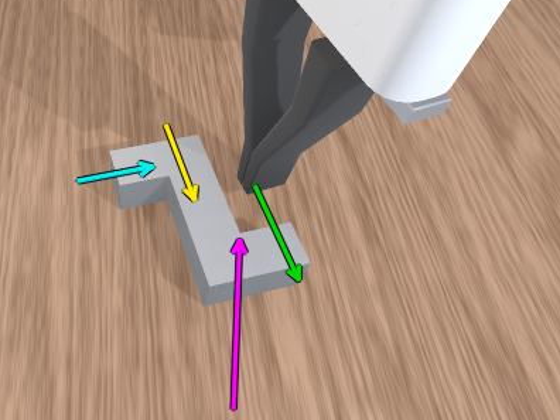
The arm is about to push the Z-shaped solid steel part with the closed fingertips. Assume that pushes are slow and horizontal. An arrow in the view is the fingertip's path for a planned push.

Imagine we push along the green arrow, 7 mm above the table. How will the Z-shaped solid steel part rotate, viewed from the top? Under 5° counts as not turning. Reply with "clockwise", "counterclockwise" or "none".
clockwise
